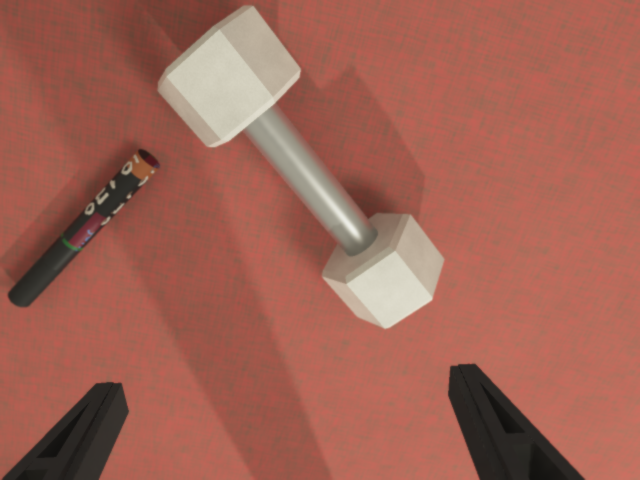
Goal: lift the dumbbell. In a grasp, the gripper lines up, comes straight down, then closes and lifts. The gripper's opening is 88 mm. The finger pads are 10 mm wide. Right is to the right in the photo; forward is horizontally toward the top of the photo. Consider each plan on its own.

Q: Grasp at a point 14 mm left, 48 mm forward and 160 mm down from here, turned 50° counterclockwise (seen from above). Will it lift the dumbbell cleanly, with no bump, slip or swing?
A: No

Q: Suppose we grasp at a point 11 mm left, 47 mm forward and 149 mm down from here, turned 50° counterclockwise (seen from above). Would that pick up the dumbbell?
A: No.
